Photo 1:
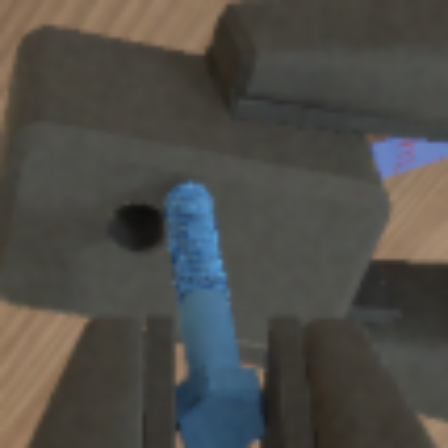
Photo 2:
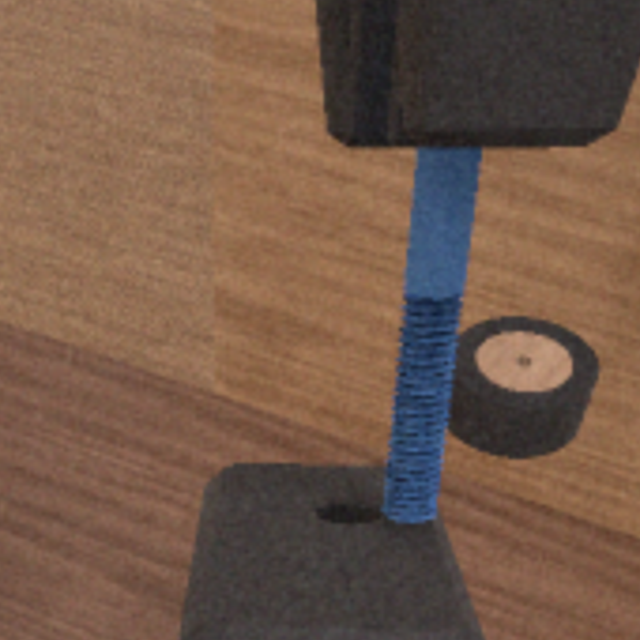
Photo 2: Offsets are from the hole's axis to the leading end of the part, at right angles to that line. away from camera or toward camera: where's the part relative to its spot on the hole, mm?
toward camera, 2.8 mm
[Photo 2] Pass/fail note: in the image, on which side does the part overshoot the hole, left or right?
Right
